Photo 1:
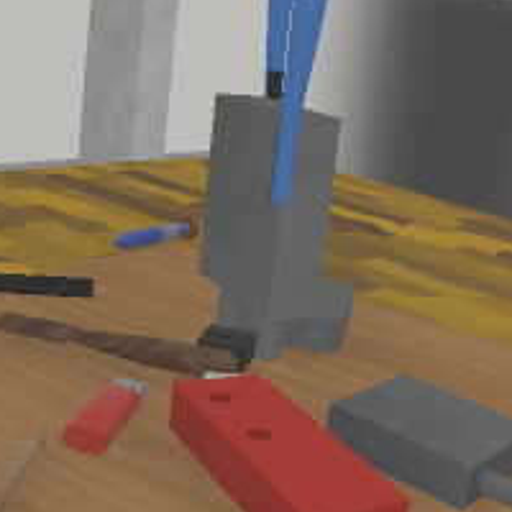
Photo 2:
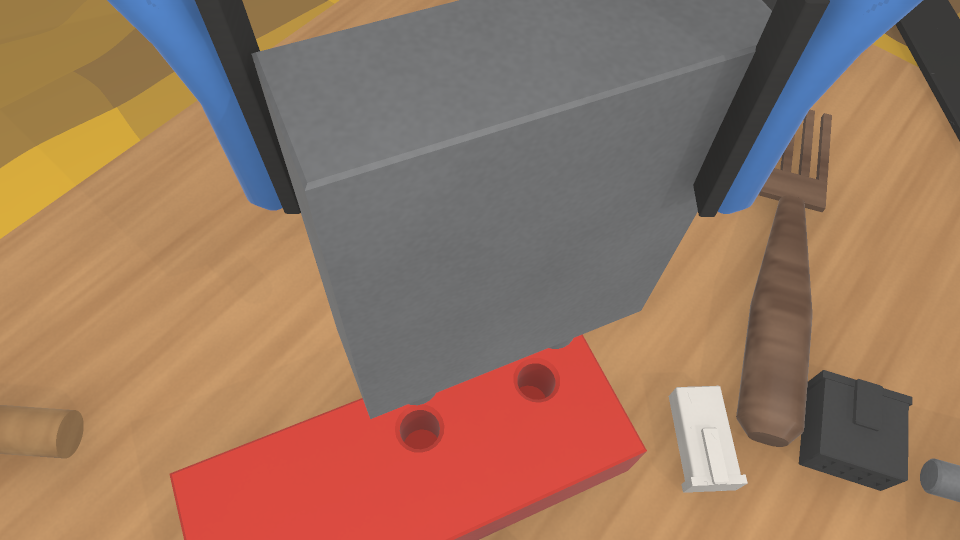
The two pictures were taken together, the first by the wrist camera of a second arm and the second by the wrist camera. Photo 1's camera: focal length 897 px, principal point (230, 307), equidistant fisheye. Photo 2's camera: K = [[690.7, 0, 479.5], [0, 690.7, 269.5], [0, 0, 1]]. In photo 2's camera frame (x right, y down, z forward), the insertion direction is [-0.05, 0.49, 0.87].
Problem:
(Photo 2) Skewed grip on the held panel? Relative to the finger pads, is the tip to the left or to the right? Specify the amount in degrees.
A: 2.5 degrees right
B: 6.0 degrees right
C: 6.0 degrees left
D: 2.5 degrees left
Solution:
D
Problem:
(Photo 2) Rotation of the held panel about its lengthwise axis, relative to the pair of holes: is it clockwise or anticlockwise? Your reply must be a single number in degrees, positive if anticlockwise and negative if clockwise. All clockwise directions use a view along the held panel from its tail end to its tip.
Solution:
0.0
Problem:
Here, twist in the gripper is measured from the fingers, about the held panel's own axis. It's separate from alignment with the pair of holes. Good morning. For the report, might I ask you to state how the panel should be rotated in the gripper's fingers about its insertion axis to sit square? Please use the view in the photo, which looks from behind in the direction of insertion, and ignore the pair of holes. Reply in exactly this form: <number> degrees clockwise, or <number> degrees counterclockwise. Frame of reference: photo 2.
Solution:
24.2 degrees clockwise
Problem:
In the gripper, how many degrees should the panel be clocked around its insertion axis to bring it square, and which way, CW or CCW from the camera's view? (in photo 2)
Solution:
24.2° CW
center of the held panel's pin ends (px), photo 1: (247, 340)
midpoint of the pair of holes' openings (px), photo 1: (238, 413)
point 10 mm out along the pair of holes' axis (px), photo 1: (242, 386)
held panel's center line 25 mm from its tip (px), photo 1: (256, 266)
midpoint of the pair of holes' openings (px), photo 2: (479, 403)
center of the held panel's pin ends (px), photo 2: (486, 357)
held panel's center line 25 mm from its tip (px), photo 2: (495, 296)
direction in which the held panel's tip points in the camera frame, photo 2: [-0.05, 0.49, 0.87]
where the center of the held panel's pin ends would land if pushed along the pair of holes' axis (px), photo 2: (480, 402)
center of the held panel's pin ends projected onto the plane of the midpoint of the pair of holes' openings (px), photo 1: (238, 413)
